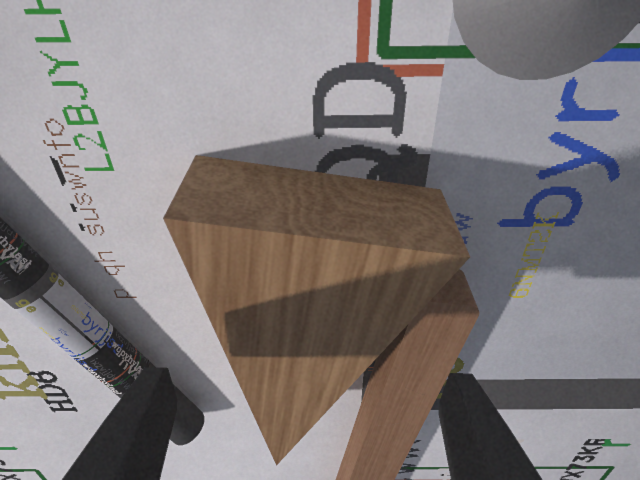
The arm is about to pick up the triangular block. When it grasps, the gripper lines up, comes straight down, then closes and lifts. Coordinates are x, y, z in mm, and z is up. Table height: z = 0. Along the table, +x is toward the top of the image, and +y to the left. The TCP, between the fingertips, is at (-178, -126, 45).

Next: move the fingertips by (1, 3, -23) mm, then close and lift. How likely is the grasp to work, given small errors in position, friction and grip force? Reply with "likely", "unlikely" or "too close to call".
likely

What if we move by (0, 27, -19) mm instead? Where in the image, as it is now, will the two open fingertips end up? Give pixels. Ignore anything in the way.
(94, 327) and (333, 332)

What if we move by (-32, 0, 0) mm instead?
(195, 448) and (425, 452)
